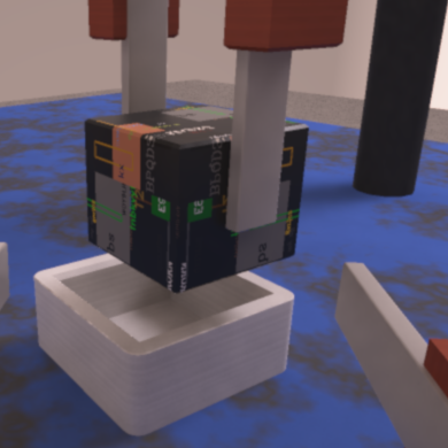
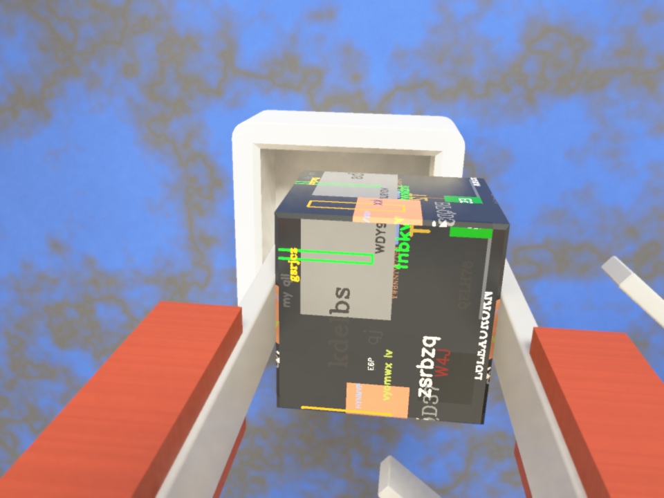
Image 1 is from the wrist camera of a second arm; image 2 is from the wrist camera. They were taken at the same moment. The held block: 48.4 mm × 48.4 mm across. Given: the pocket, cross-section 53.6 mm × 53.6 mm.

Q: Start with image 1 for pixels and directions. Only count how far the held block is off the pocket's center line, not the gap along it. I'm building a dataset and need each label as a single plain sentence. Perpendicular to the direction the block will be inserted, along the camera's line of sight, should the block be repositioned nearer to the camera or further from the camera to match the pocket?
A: It should be repositioned further from the camera.
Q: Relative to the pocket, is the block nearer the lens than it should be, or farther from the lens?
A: Nearer
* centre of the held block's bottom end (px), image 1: [187, 250]
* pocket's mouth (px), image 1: [158, 284]
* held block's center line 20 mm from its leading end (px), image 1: [189, 192]
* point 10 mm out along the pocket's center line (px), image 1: [159, 258]
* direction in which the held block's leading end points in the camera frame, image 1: [0.01, 0.92, 0.39]
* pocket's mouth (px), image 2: [343, 237]
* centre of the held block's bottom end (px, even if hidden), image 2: [387, 256]
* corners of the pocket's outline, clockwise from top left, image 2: [258, 149], [435, 157], [422, 319], [261, 308]
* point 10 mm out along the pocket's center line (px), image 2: [340, 248]
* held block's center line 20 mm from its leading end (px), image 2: [386, 284]
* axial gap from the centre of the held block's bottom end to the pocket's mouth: 17.9 mm
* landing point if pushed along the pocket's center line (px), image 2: [388, 236]
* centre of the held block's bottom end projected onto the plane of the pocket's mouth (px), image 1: [186, 298]
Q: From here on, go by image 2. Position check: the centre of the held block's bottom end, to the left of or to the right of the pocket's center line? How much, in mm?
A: 14.1 mm right
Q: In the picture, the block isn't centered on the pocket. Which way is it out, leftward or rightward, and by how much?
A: Rightward, 14.1 mm
